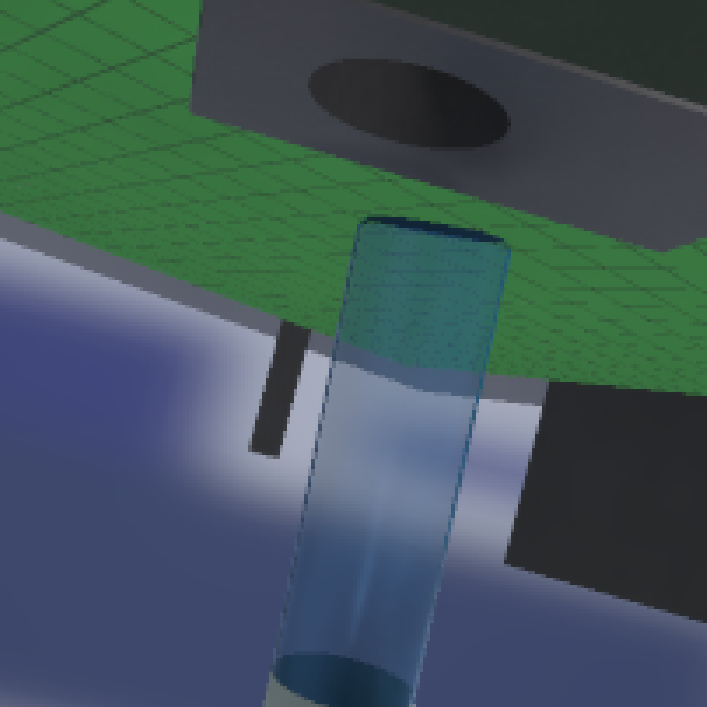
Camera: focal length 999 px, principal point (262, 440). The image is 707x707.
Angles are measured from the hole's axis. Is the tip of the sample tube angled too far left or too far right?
Too far left
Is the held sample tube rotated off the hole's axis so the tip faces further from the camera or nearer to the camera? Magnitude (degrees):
nearer, 10 degrees
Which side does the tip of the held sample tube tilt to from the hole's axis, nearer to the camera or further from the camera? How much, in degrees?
nearer, 10 degrees
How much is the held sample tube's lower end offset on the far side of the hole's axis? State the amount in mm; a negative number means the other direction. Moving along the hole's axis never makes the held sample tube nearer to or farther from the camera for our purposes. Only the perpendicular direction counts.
15.9
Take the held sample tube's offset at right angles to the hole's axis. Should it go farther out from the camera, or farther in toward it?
Farther in toward the camera, 15.9 mm.
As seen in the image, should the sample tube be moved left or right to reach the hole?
Left
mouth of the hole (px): (407, 107)
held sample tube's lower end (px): (435, 229)
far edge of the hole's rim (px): (401, 143)
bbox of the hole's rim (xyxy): [308, 58, 510, 148]
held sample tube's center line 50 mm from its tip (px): (344, 675)
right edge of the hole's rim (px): (508, 130)
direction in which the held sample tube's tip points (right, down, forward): [0.18, -0.97, -0.14]
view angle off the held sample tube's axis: 85 degrees
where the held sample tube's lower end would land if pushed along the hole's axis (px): (449, 176)
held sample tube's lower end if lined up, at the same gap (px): (392, 169)
